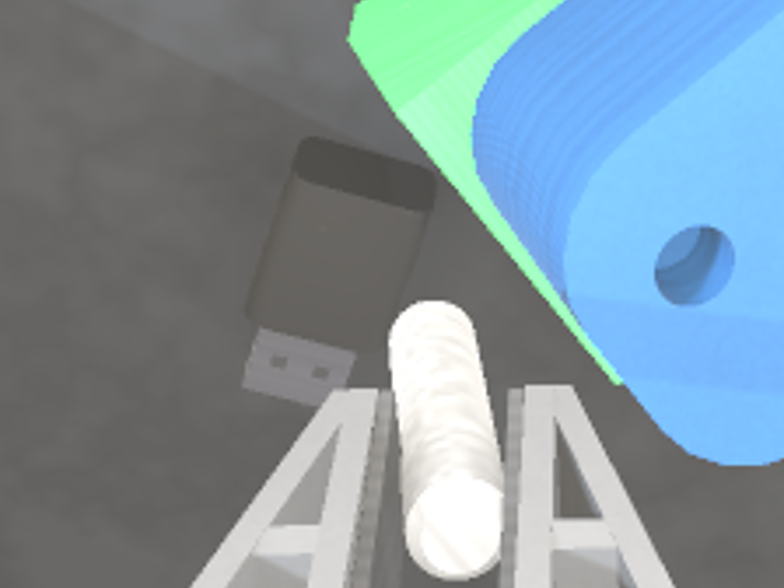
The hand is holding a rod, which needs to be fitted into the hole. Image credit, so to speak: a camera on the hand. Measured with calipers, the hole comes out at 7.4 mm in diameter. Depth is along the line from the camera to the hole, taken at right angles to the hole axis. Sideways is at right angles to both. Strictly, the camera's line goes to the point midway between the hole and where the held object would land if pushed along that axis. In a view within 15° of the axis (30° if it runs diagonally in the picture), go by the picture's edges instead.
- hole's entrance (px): (695, 266)
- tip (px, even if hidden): (431, 336)
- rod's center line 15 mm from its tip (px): (444, 426)
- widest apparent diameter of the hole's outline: 88 px
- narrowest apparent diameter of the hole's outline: 73 px
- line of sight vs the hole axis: 36 degrees
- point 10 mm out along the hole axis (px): (745, 322)
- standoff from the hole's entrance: 4.0 mm
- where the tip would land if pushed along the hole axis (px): (418, 312)
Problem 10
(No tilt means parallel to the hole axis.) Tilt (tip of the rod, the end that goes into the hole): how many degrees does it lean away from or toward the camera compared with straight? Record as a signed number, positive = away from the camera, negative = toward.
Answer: 11°
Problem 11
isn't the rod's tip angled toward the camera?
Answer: no
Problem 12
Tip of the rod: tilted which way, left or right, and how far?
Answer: 6° to the right
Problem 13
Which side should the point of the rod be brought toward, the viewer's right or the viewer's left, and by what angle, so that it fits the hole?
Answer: The viewer's left, 6°
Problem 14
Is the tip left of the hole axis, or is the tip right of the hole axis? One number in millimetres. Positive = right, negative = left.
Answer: -20.5
